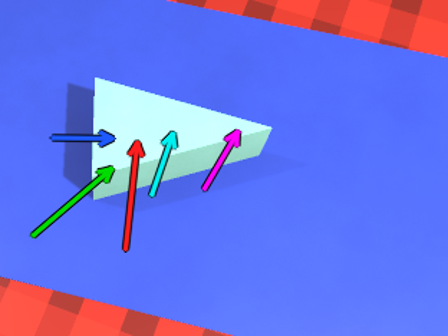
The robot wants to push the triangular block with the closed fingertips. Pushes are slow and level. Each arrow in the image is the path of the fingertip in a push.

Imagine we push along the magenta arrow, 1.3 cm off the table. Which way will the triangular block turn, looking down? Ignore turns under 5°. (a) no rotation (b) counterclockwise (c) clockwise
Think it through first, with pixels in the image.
The push goes from (204, 188) to (237, 132).
In the image, it goes mostly up.
The center of mass is at (151, 140).
The push's line passes right of the center of mass.
Pushing up, right of the center of mass, turns it counterclockwise.
Answer: b
